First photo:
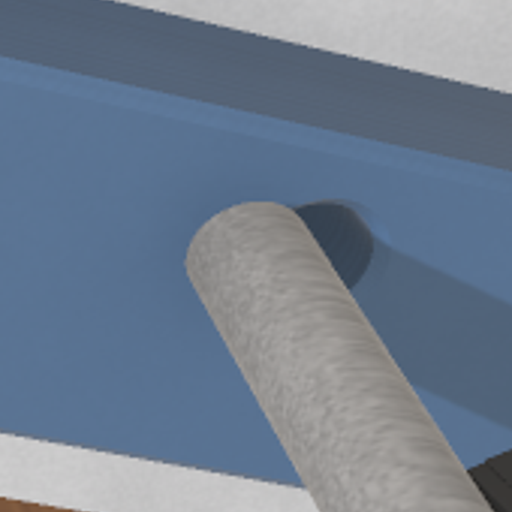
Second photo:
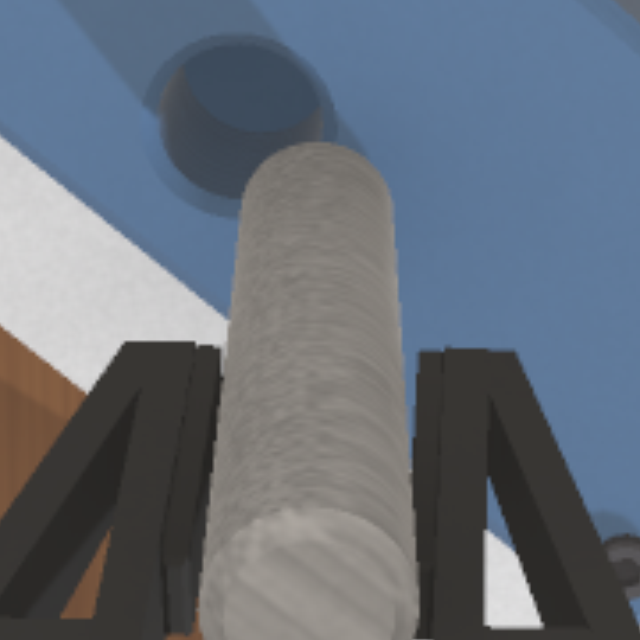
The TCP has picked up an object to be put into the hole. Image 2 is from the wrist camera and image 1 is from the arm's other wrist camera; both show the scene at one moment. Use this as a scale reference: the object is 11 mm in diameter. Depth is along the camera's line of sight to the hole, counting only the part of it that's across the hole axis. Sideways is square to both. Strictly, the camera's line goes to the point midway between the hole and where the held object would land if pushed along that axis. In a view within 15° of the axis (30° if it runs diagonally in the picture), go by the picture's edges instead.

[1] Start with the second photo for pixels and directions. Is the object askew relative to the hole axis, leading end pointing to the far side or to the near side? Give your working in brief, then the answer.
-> If it were straight, the object would be seen about 21° from end-on
It's seen about 18° from end-on
Its rear end leans 21 - 18 = 3° to the near side, so its leading end points to the far side
Answer: Far side
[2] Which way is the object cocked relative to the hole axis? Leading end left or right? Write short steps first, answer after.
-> Leading end at (317,208)
50 mm back along its center line: (311,500)
If it were straight, that would be at (253,528)
The difference has a component of 49.3 px right
At about 18.41 px/mm, that's 49.3 / 18.41 = 2.7 mm
Its rear end leans asin(2.7 / 50) = 3° that way, so its leading end points left
Answer: Left
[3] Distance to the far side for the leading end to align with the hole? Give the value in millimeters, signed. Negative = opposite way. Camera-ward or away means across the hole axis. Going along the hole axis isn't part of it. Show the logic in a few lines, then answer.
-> The second photo: leading end at (317,208), hole at (238,127)
The first photo: leading end at (241,243), hole at (314,265)
Let g be the gap along the axis, d the offset away from the second photo's camera, and s the offset to the right in the second photo
s ≈ 6.9 mm
In the second photo it looks 4.0 mm out along the axis: 0.33 g + 0.94 d - 0.05 s = 4.0
In the first photo it looks -5.2 mm out along the axis: 0.66 g - 0.65 d - 0.37 s = -5.2
Solving: g = 0.4 mm, d = 4.5 mm
Answer: -4.5
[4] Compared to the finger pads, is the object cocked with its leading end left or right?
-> Left
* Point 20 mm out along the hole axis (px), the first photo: (417,393)
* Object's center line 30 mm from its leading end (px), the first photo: (374,462)
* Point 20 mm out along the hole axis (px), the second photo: (208,225)
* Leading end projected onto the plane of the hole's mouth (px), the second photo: (317,206)
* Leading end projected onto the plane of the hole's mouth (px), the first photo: (239,241)
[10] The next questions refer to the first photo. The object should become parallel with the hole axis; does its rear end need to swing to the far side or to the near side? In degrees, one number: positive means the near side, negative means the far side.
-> 1
